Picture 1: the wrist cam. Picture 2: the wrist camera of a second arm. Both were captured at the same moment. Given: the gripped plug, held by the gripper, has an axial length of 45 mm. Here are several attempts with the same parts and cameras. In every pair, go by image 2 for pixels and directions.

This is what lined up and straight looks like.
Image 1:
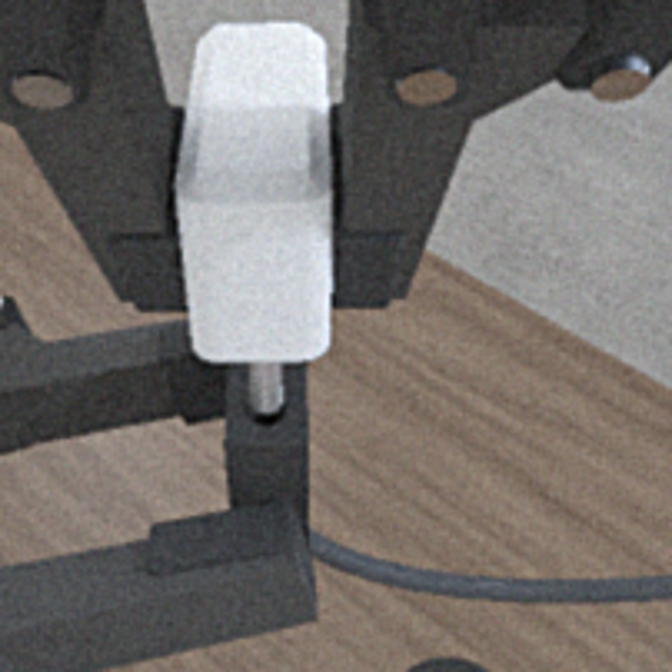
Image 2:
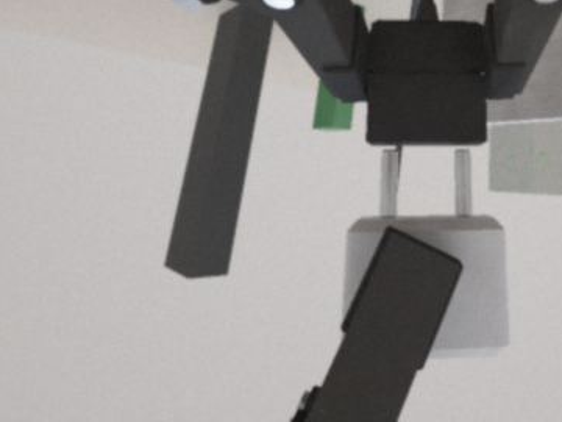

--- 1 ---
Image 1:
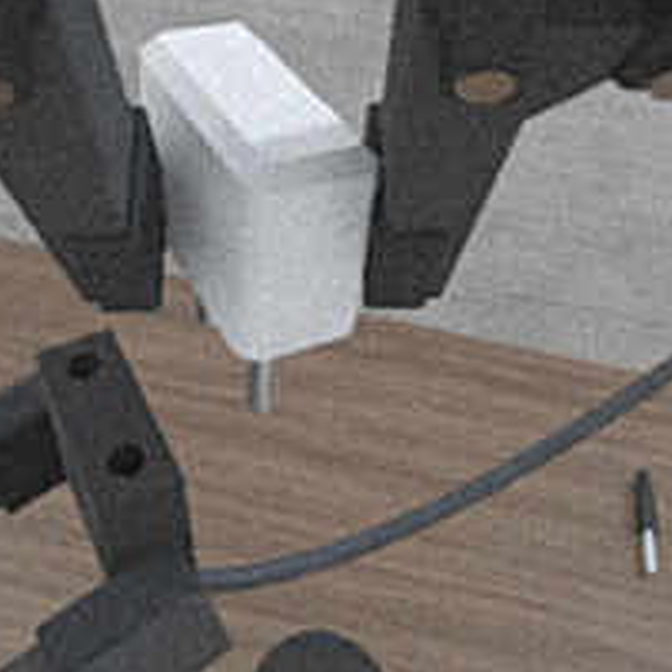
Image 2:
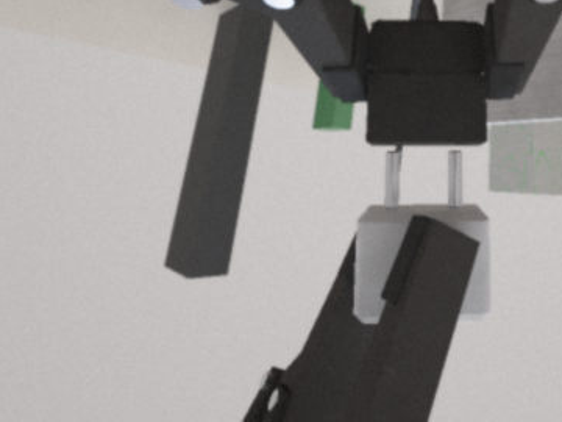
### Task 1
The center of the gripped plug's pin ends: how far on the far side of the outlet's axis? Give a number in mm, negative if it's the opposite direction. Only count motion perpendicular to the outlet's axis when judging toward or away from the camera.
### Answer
+19.6
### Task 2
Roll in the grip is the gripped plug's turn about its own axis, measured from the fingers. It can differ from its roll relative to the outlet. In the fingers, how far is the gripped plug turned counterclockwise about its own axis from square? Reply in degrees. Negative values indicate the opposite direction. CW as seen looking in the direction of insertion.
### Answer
+27
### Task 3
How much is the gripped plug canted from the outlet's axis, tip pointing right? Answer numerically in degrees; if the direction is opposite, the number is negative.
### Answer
0
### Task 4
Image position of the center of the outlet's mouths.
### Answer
(426, 144)
